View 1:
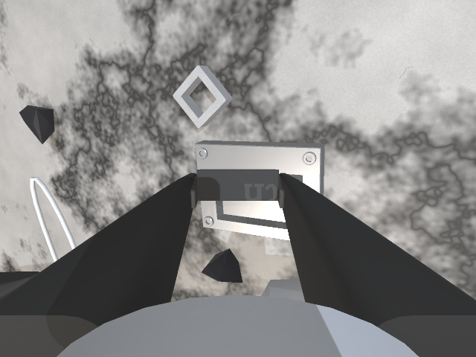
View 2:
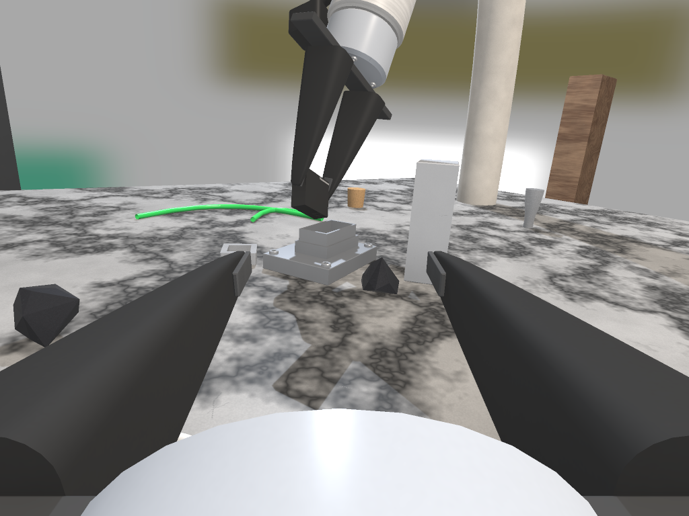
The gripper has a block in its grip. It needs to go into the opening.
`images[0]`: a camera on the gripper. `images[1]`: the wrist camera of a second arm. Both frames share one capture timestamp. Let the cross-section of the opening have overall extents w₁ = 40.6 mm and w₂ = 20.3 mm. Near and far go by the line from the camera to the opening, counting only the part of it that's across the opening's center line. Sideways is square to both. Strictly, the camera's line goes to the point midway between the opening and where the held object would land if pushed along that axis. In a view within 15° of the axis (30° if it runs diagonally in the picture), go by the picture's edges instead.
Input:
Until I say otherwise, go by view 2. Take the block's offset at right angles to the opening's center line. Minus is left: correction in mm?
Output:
14.9 mm
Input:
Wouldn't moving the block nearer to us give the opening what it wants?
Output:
Yes
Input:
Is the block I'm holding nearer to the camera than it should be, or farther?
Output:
It's farther than it should be.
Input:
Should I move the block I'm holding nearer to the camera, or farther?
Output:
I should move it nearer.
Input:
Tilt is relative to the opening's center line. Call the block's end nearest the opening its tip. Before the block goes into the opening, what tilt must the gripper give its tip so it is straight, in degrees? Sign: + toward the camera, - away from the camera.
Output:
-29.5°
